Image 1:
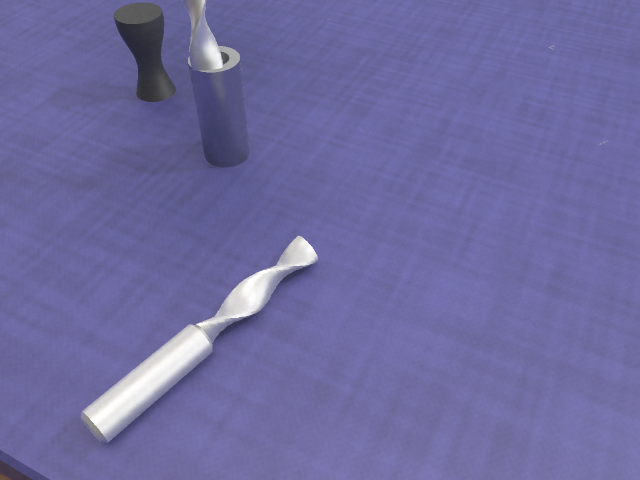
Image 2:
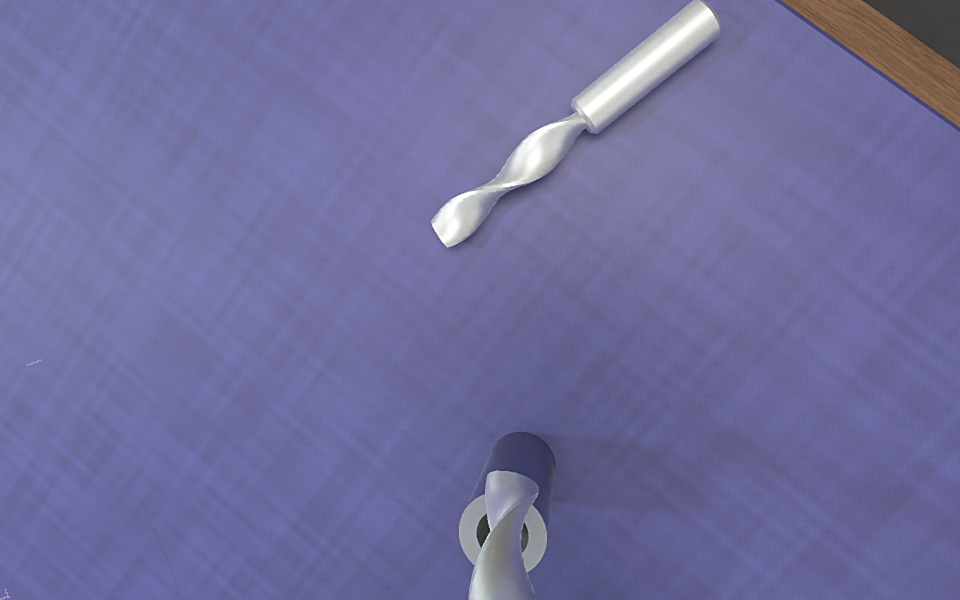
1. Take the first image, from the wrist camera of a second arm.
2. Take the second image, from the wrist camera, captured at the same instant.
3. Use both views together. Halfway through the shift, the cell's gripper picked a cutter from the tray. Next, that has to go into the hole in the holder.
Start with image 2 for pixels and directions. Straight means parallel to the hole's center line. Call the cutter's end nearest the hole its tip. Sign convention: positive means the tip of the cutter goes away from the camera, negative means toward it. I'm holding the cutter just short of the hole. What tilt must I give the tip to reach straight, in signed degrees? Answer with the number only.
15

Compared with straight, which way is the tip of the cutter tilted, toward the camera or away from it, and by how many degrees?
Toward the camera, 15°

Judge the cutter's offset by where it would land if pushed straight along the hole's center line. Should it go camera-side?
No.

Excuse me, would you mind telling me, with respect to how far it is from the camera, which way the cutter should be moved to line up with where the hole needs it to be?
Farther from the camera

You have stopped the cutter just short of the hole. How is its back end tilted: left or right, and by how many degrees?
Right, 7°

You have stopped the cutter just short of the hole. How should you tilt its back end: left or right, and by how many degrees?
Left, 7°
